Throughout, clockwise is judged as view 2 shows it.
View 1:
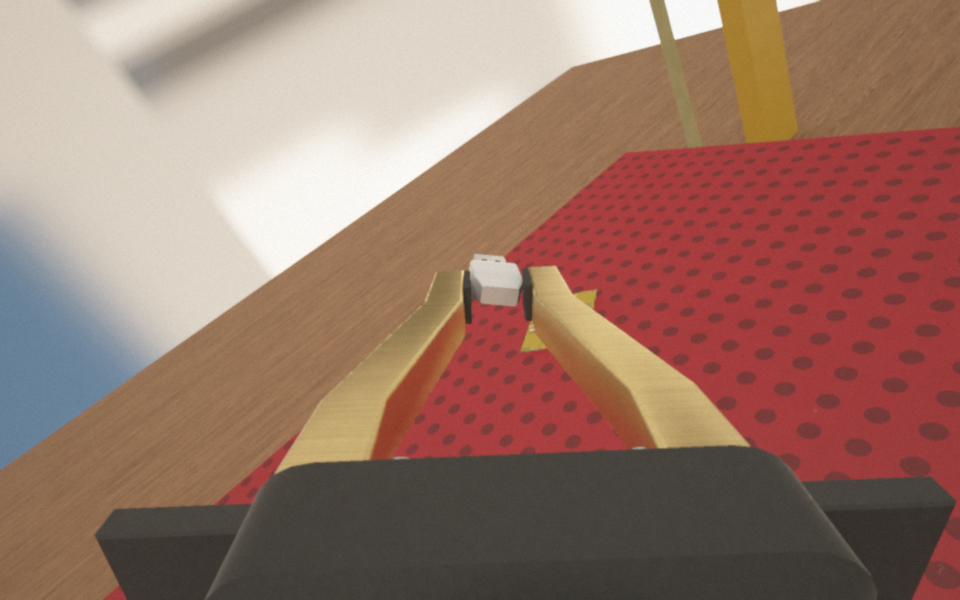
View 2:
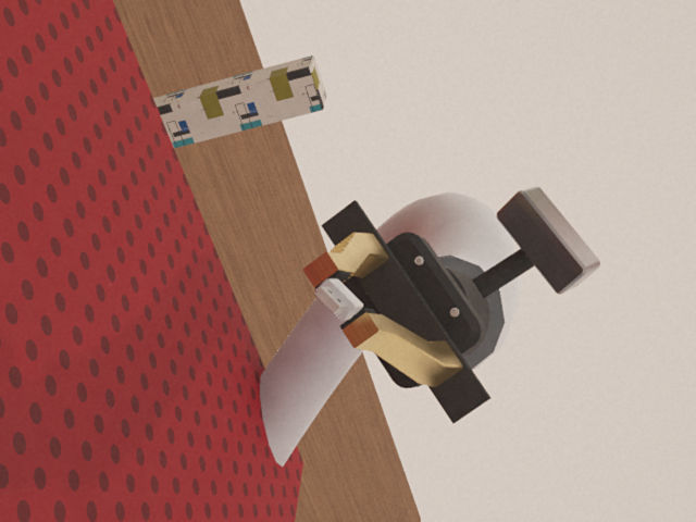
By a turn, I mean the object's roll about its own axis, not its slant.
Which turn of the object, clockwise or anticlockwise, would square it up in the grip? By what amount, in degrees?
clockwise, 11.0 deg

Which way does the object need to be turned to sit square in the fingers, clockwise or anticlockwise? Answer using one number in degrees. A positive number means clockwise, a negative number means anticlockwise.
11.0
